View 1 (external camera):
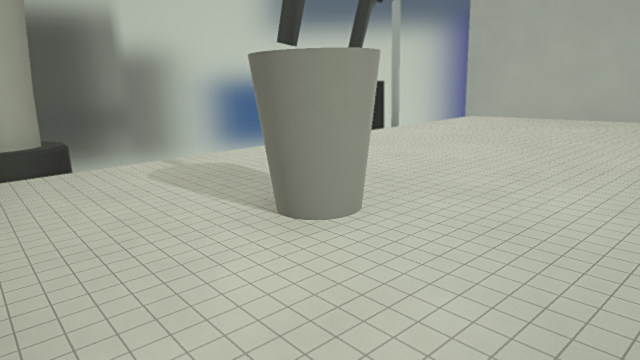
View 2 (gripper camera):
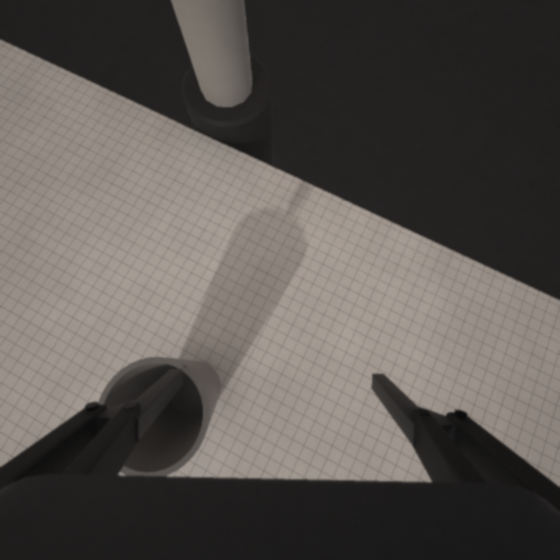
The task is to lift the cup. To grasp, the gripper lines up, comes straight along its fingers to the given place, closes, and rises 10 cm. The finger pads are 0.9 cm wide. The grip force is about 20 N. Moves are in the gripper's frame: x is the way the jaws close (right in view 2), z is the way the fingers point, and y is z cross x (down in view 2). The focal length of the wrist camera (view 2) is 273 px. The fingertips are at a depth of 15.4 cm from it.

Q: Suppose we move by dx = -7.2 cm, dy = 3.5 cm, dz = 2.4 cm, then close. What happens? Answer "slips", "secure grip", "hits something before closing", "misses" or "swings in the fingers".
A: secure grip
